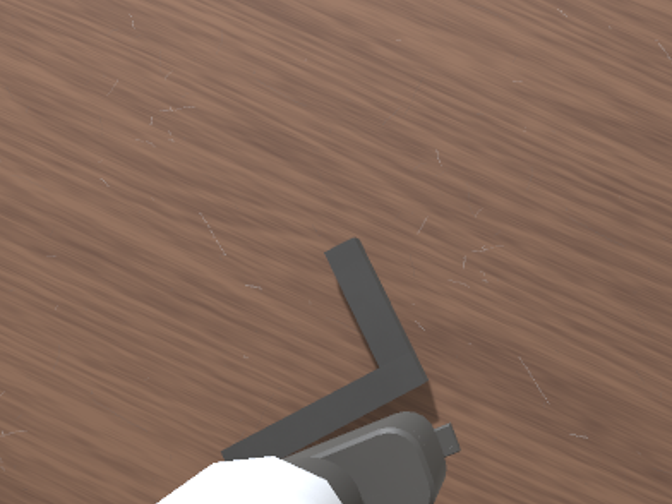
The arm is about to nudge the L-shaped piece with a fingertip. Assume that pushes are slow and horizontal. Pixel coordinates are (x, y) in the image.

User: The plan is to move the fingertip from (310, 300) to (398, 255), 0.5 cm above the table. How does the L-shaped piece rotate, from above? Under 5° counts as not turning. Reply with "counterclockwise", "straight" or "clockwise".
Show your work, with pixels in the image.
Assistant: In the image, it goes mostly right.
The center of mass is at (343, 370).
The push's line passes above the center of mass.
Pushing right, above the center of mass, turns it clockwise.
Answer: clockwise
